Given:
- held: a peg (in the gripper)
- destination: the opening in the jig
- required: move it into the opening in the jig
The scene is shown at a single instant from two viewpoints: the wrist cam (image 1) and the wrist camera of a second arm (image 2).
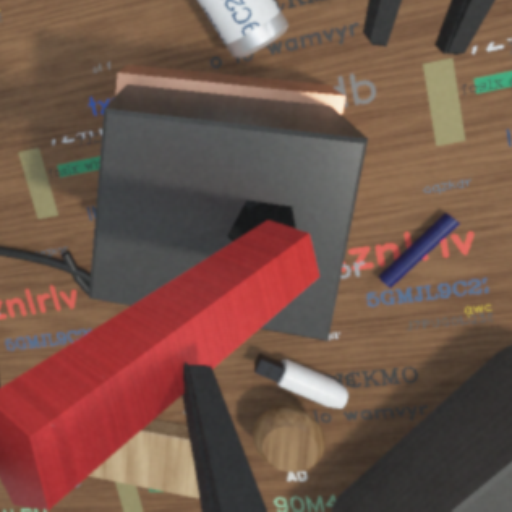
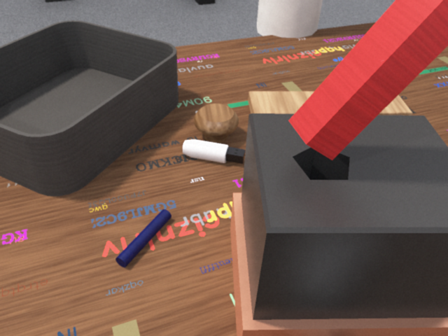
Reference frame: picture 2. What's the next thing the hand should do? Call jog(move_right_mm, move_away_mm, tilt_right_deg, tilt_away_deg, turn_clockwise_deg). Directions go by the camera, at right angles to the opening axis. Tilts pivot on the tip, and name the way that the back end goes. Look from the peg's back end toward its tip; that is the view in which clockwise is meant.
jog(6.1, 0.0, -30, -19, 4)

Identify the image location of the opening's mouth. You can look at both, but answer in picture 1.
(264, 231)

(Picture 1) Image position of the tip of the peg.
(286, 253)

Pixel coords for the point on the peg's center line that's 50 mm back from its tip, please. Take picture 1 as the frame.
(185, 328)

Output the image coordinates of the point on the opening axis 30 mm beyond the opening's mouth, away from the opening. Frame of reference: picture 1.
(275, 276)

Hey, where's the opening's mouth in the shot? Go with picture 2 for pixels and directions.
(323, 163)

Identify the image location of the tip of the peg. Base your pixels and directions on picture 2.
(311, 138)

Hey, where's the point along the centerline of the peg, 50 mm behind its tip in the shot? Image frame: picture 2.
(420, 23)

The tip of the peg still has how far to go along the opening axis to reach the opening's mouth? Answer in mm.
10 mm

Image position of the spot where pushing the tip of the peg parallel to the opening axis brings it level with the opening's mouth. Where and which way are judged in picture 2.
(307, 159)

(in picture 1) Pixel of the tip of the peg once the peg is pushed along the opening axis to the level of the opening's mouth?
(282, 239)

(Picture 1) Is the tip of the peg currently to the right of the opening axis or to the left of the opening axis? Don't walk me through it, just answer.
right

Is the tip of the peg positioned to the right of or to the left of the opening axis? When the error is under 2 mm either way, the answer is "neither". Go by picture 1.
right
